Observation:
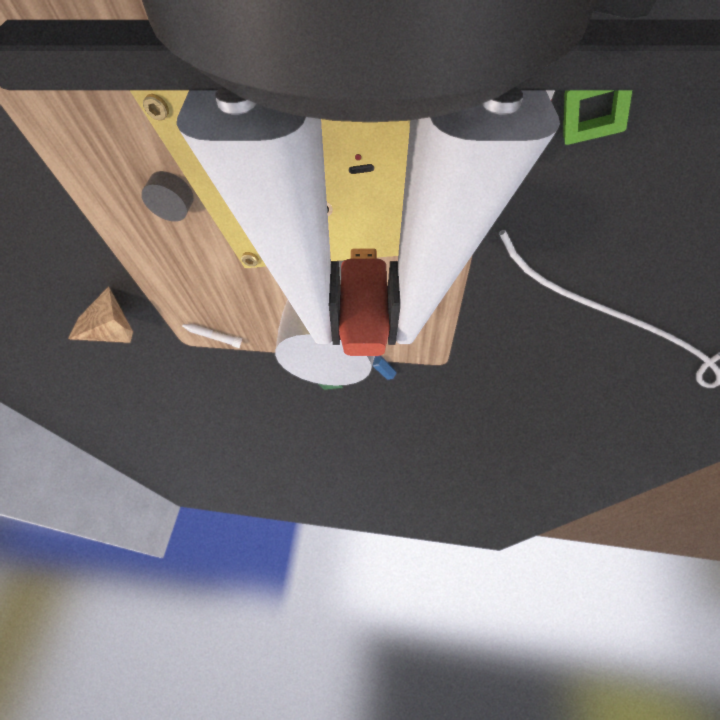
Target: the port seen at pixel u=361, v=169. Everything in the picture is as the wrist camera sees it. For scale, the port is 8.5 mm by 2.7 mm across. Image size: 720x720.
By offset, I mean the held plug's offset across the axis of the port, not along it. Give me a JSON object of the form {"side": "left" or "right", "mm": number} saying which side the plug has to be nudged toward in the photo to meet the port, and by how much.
{"side": "left", "mm": 5.5}
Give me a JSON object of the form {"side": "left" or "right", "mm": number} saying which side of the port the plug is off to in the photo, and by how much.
{"side": "right", "mm": 5.5}
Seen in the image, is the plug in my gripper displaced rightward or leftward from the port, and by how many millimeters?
Rightward, 5.5 mm
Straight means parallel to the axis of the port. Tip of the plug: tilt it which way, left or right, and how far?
7° to the right
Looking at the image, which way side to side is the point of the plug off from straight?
Left
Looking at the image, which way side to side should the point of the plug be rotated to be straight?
Right
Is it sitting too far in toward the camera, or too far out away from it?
Too far out away from it
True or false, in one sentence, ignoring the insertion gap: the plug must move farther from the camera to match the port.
False, it must not move farther from the camera.
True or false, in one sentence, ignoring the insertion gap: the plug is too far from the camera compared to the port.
True, it is too far from the camera.
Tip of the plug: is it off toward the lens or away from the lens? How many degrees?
Away from the lens, 2°
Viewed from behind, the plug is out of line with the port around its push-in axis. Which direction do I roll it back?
Counterclockwise
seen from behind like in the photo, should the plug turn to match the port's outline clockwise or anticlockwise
anticlockwise
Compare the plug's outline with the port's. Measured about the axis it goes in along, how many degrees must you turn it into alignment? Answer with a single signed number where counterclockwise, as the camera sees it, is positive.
+13 degrees
